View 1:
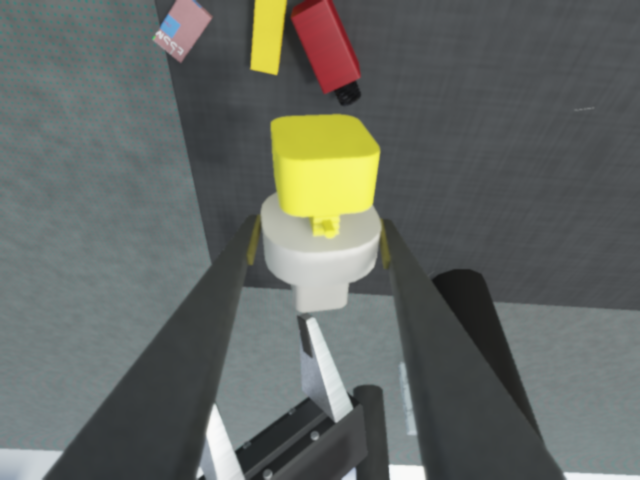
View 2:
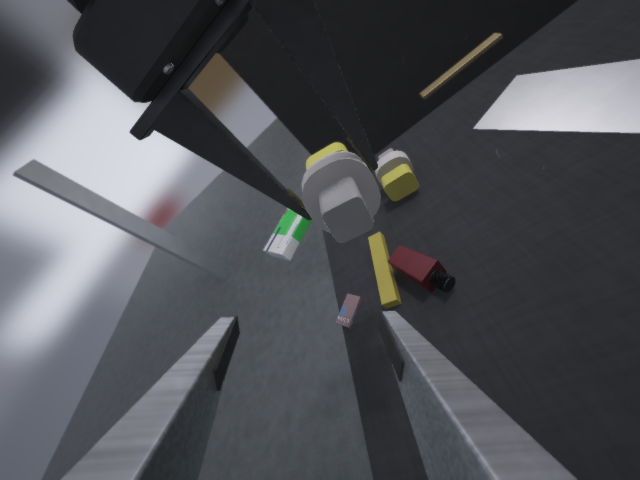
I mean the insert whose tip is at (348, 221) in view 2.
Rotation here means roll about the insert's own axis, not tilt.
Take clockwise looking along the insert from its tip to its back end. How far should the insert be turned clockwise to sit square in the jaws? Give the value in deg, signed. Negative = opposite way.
-11
